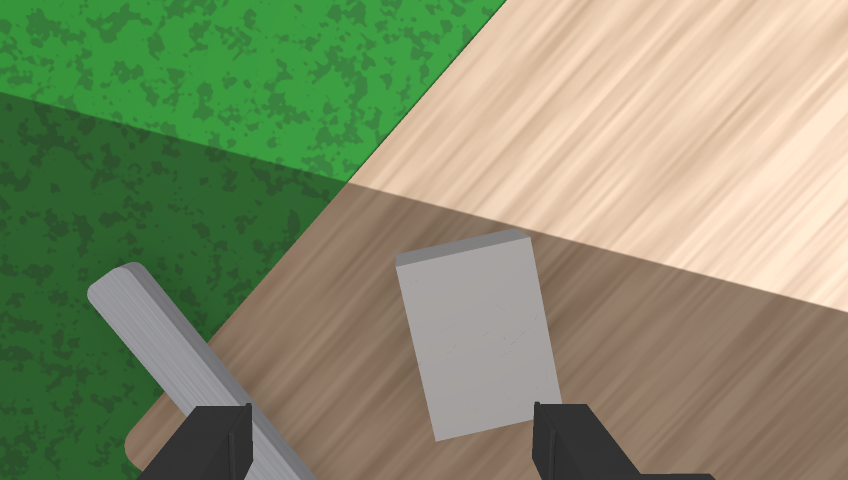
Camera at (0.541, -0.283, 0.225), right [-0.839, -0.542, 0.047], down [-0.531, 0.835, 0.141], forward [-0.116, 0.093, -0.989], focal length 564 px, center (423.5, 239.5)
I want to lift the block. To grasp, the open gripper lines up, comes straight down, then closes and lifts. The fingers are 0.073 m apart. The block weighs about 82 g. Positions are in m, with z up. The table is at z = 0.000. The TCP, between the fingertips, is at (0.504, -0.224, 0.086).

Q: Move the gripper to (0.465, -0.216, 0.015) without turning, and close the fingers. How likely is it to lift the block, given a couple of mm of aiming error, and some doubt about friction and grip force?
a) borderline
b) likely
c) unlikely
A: b
